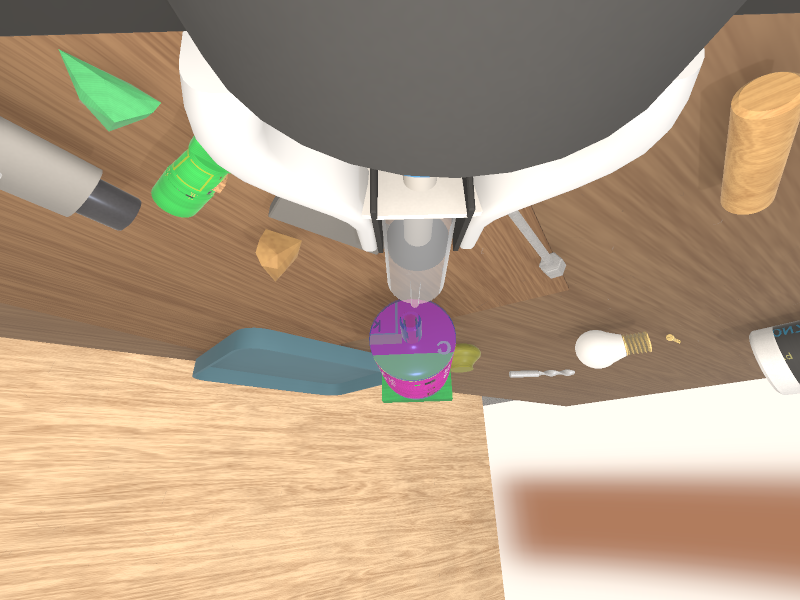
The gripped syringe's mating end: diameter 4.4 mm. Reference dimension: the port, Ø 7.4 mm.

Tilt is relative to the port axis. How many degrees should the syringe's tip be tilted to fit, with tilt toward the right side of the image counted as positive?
3°
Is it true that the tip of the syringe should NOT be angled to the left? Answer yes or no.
yes
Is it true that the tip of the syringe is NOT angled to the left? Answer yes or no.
no
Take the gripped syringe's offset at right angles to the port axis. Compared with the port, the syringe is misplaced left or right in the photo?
Right
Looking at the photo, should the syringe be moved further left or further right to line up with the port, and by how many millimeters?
Further left, 3.0 mm
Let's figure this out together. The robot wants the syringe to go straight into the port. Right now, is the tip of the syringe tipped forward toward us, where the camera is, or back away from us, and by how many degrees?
Forward toward us, 3 degrees.
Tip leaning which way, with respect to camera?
Toward the camera.
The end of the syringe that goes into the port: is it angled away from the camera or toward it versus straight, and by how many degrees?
Toward the camera, 3°
